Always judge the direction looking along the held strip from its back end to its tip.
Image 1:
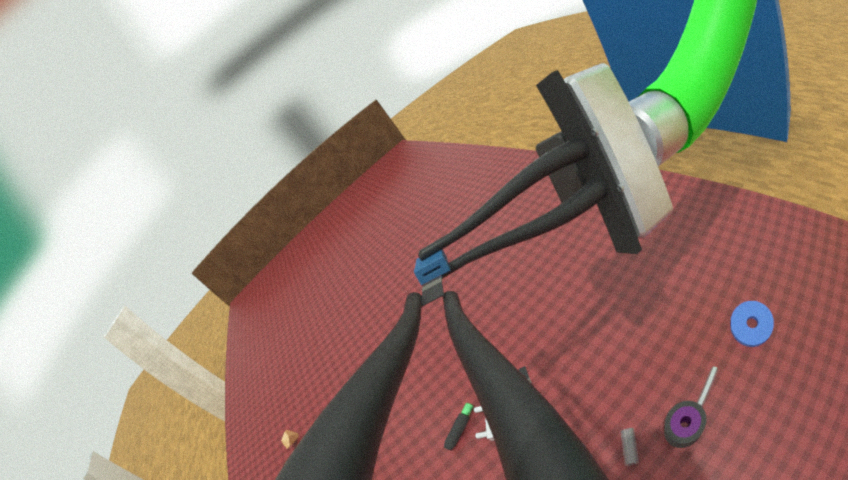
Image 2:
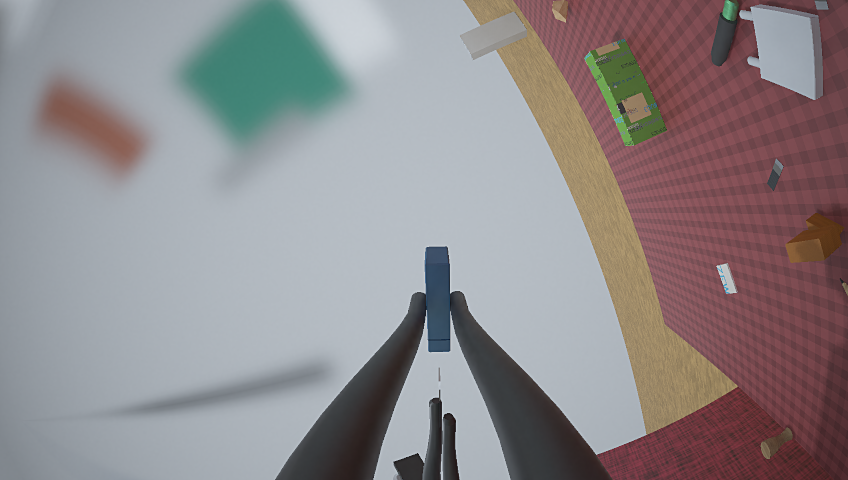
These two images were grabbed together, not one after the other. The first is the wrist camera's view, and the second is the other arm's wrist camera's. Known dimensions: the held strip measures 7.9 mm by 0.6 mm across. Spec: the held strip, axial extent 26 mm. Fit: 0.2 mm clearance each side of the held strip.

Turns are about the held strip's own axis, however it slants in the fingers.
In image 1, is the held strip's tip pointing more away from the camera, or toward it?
away
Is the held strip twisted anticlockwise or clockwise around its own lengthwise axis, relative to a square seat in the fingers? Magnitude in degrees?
27 deg anticlockwise
